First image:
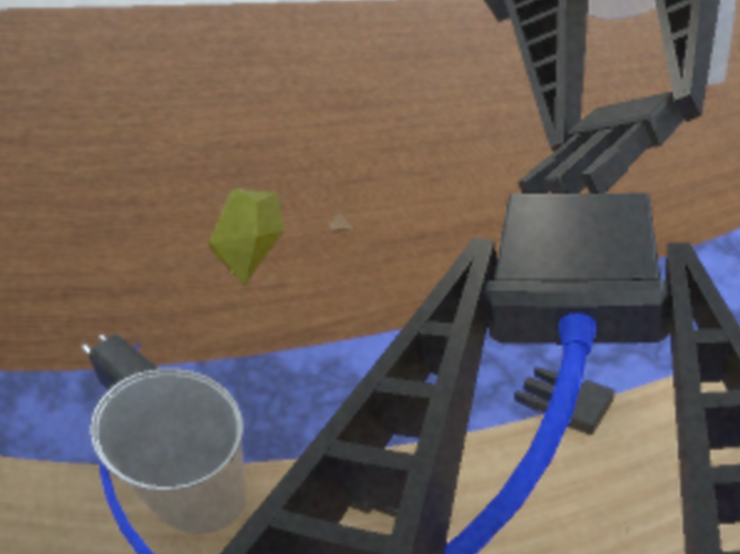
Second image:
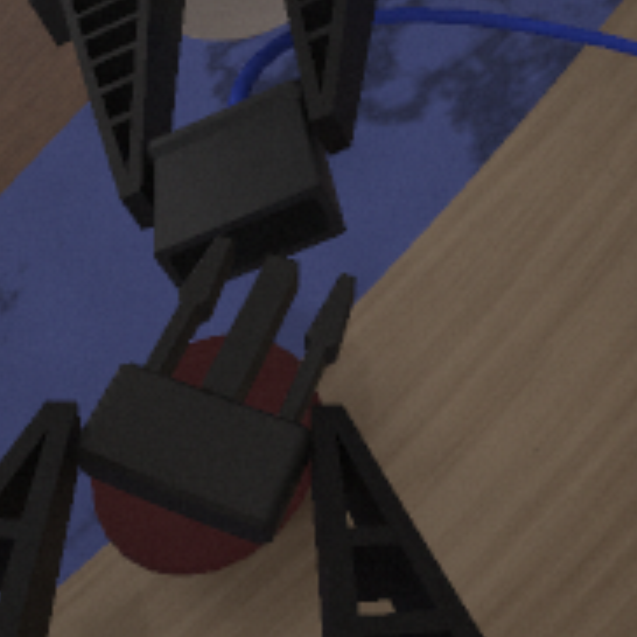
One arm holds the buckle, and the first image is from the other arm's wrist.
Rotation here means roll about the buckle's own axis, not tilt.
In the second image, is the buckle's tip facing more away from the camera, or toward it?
away

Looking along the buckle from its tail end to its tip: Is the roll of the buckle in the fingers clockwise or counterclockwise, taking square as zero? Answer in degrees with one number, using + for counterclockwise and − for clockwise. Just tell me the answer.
2

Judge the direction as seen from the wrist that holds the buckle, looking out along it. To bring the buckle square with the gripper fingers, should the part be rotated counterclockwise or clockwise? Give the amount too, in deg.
clockwise, 2 degrees

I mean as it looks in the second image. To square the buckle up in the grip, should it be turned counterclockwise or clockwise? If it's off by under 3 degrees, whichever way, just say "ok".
ok
